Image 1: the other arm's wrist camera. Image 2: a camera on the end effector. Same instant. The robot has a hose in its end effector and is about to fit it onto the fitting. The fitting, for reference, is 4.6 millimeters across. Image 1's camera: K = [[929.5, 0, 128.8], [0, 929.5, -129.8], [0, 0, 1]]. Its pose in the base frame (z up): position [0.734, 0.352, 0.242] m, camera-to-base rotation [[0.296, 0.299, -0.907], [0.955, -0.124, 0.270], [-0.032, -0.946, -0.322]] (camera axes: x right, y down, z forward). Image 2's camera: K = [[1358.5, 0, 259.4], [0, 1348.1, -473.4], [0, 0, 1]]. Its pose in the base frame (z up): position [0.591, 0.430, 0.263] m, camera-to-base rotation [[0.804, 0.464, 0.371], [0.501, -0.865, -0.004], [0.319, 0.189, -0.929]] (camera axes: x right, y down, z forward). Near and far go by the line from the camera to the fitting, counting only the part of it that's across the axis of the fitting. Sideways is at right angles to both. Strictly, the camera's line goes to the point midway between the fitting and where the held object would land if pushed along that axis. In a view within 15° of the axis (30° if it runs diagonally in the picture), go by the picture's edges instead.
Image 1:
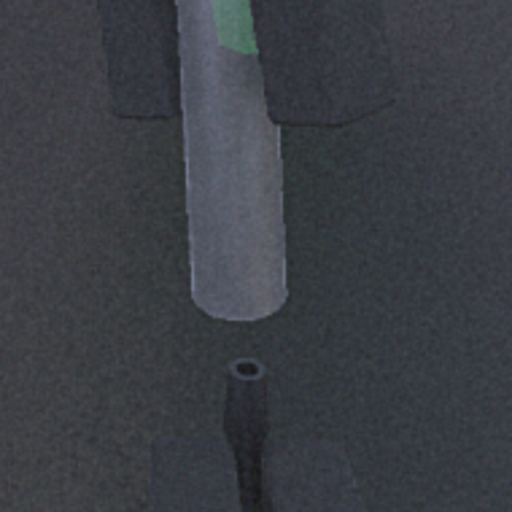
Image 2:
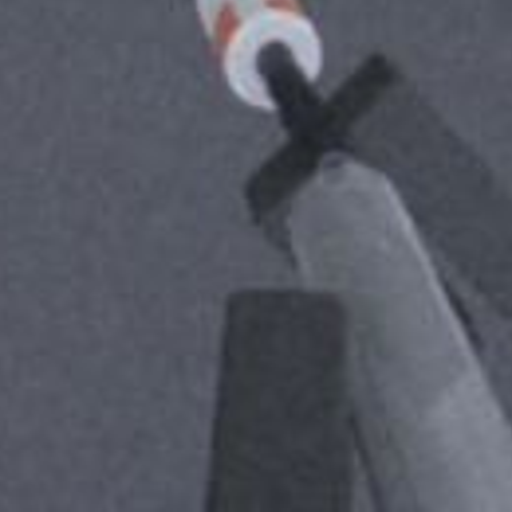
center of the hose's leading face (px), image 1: [239, 295]
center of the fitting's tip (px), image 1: [247, 368]
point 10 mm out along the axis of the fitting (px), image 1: [249, 273]
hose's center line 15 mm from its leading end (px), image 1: [232, 150]
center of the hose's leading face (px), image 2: [344, 216]
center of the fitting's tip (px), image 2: [334, 173]
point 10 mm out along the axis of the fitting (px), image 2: [365, 229]
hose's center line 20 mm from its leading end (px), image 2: [406, 375]
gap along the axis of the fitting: 0.0073 m
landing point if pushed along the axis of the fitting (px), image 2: [323, 176]
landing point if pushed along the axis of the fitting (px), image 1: [237, 365]
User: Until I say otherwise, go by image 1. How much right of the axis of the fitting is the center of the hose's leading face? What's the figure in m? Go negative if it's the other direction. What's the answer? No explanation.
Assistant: -0.0009
